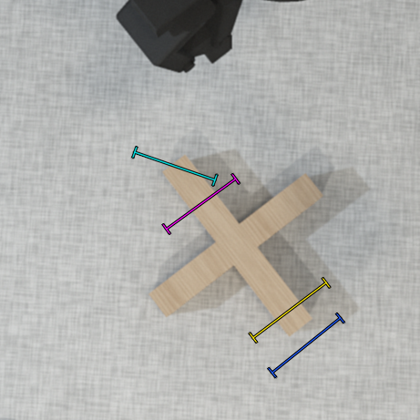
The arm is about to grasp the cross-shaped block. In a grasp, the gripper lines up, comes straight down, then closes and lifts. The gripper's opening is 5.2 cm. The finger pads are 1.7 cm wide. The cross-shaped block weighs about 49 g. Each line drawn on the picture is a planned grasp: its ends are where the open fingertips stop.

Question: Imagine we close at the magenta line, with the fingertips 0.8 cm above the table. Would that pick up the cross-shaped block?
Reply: Yes
